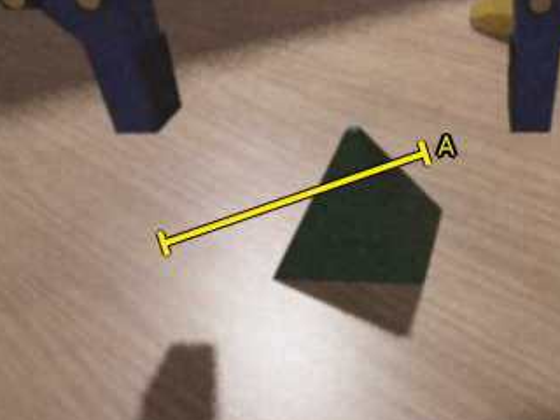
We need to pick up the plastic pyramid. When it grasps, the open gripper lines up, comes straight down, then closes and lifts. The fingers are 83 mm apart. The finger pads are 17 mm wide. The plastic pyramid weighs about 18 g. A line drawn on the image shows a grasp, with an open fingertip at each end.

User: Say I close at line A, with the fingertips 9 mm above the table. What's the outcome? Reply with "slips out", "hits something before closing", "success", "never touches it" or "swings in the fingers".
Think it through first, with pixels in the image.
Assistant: Open fingertips: (163, 243) and (424, 153)
Way in: clear.
The fingers overlap it by 12 mm from their tips.
They meet a corner or a slope.
That's too steep for friction to hold.
Answer: slips out
